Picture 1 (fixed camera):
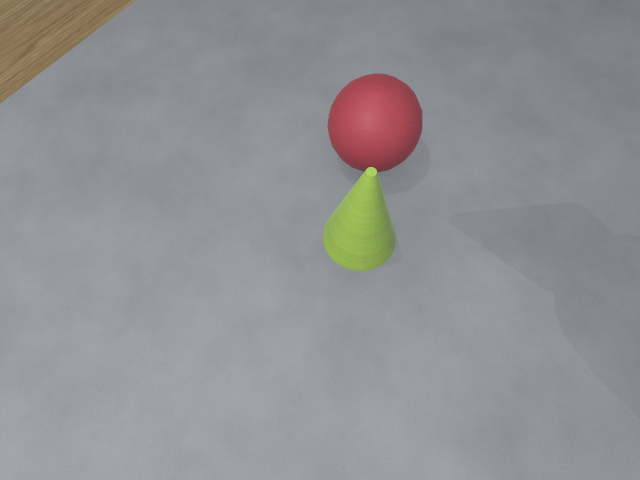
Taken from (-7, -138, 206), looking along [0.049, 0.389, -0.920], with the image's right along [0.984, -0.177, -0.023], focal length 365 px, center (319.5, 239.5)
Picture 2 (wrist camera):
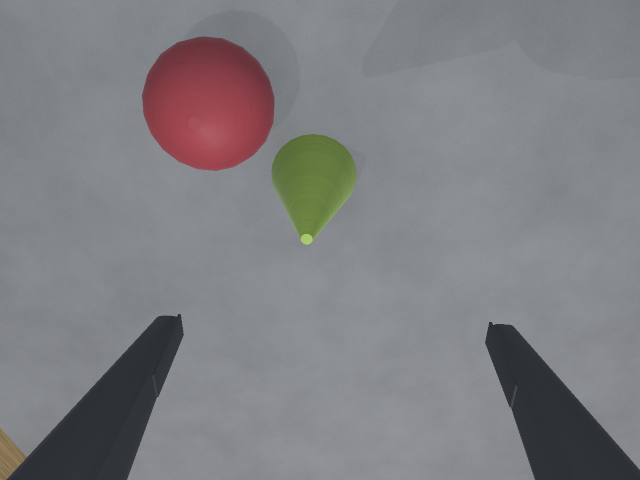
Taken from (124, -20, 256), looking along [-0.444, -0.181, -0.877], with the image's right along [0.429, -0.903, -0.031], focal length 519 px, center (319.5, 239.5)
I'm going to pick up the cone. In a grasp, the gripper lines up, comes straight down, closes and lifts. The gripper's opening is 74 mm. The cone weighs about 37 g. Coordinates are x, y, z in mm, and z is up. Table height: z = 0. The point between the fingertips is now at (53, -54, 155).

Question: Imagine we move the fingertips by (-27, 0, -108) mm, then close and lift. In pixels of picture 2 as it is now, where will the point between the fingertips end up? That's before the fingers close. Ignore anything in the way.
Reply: (307, 220)

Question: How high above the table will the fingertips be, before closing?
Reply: 48 mm

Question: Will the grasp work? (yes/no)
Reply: yes

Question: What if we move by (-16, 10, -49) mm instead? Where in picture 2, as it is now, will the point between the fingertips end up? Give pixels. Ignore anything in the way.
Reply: (287, 260)

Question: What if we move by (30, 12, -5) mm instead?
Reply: (347, 197)

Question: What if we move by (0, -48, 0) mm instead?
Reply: (499, 394)

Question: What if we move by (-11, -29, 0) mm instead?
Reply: (414, 399)

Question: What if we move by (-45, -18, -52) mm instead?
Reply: (325, 344)

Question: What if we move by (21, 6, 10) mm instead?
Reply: (352, 277)

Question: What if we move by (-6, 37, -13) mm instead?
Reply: (194, 261)

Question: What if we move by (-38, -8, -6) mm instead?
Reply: (300, 417)
